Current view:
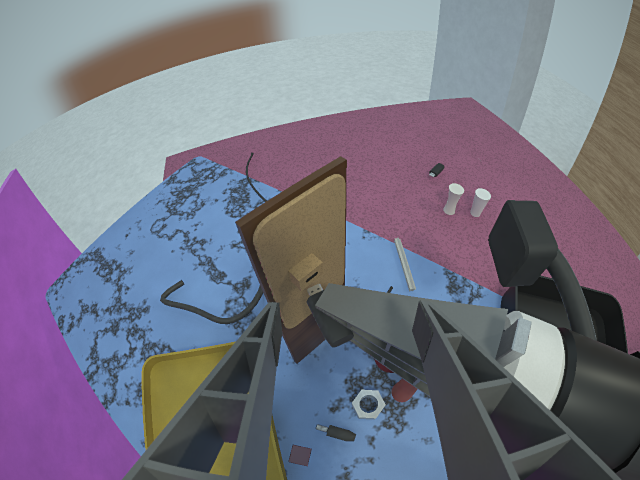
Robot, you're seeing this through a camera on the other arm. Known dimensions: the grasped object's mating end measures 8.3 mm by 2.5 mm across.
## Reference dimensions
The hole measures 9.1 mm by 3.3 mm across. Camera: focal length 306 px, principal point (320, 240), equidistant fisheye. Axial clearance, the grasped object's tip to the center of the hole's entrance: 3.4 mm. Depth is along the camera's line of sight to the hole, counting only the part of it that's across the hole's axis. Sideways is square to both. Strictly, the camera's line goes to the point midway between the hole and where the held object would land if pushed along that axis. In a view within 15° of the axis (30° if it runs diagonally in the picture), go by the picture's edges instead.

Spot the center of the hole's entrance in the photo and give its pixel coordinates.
(311, 277)
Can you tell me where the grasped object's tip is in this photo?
(313, 287)
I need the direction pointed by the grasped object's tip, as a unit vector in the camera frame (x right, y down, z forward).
[-0.40, -0.64, 0.66]
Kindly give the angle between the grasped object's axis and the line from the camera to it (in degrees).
56
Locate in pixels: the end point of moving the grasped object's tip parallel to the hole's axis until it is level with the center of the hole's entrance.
(309, 283)
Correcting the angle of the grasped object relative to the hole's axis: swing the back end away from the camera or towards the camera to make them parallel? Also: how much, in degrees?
11° away
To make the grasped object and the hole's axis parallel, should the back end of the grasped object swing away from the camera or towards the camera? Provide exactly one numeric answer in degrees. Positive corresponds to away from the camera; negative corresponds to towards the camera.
+11
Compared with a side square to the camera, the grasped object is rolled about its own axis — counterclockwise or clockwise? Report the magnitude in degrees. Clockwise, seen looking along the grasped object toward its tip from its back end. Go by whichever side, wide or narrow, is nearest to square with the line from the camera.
Can't tell exactly from this view: probably between 9° clockwise and 23° counterclockwise. A closer look or another angle would help.
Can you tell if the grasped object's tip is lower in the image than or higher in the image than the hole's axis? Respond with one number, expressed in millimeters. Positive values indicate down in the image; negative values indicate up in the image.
+3.5
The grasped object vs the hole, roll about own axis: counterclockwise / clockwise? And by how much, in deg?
Can't tell exactly from this view: somewhere between 1° clockwise and 31° counterclockwise. I'd look again from closer, or from another side.
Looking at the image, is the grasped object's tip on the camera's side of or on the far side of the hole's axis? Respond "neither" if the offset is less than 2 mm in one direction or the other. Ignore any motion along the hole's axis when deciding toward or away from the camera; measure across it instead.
far side
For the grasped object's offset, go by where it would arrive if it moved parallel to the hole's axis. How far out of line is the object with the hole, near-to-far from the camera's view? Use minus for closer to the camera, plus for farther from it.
+3.1 mm
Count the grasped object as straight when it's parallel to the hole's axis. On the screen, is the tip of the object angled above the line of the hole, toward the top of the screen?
Yes
